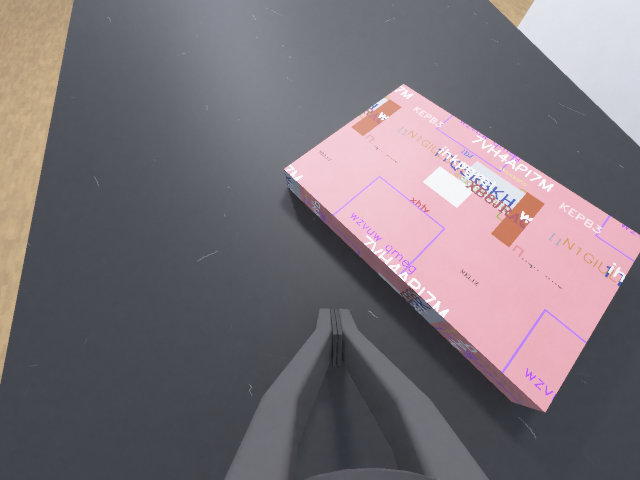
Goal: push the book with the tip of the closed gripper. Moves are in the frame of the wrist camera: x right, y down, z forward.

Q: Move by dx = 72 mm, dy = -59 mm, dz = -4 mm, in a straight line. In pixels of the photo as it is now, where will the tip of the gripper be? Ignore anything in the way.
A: (448, 231)

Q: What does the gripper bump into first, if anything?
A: The book
